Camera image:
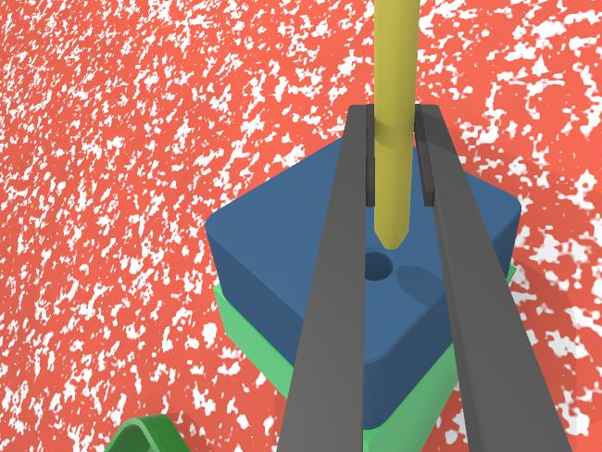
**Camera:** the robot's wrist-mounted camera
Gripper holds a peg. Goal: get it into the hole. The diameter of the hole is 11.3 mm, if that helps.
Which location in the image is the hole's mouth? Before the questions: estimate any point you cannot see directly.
(375, 263)

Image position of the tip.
(391, 243)

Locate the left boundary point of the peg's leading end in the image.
(382, 243)

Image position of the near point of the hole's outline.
(374, 278)

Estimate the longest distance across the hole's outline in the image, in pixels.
36 px

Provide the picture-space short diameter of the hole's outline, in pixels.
28 px

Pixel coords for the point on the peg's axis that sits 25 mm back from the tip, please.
(392, 177)

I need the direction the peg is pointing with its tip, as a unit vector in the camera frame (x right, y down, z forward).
[0.00, 0.85, 0.53]

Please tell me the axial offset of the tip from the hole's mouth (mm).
8.3 mm

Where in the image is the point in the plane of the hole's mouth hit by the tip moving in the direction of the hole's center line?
(390, 262)

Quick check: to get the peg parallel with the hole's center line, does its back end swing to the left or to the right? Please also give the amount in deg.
0 deg

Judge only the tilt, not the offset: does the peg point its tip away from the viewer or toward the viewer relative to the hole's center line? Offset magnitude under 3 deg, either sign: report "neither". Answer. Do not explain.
neither
